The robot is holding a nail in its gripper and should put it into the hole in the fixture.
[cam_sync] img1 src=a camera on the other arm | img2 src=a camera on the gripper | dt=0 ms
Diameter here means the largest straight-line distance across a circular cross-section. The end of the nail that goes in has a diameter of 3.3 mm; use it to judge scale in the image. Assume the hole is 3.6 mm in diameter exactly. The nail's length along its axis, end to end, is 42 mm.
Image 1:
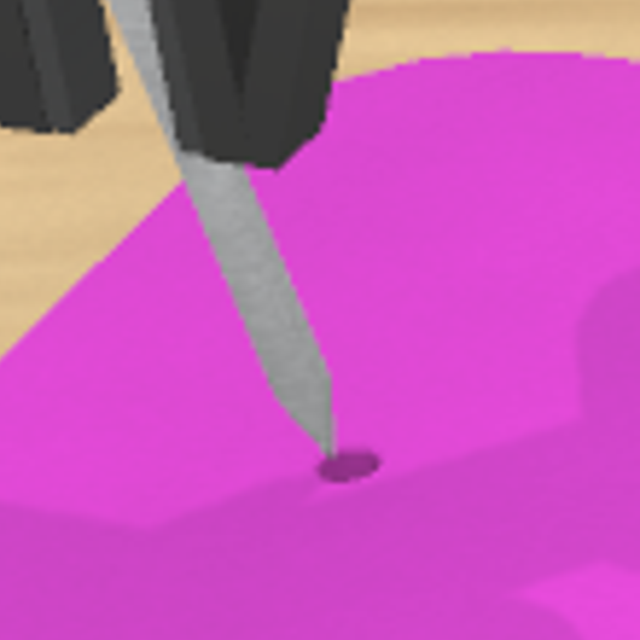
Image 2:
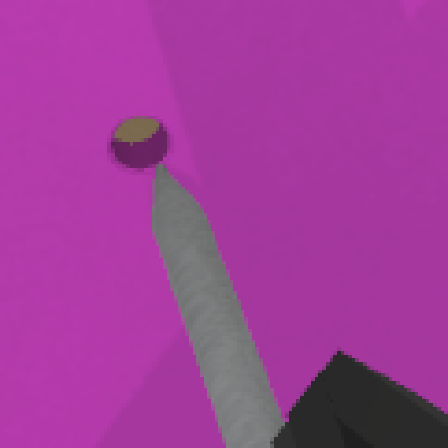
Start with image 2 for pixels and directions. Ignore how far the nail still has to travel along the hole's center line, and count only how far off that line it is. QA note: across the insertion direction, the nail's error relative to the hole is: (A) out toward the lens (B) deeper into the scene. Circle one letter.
B
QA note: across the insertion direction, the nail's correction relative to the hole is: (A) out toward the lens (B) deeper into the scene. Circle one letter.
A
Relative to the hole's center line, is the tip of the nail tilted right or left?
left
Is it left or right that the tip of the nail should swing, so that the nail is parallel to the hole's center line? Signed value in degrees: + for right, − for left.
2
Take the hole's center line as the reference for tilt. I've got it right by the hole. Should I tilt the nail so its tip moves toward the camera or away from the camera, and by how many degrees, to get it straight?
Tip away from the camera, 10°
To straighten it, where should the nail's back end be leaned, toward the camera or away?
It should be leaned toward the camera.
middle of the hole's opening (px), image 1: (347, 462)
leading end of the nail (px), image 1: (330, 453)
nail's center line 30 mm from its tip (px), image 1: (154, 30)
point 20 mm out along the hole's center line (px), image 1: (289, 159)
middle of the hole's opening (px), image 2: (141, 145)
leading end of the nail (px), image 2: (159, 167)
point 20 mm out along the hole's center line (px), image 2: (195, 336)
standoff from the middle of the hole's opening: 1.3 mm
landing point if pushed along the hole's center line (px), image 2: (155, 156)
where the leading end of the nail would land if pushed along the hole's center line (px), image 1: (334, 473)
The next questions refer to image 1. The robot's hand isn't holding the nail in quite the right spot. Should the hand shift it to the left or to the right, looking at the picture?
It should shift it to the right.
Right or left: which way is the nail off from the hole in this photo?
It's off to the left.
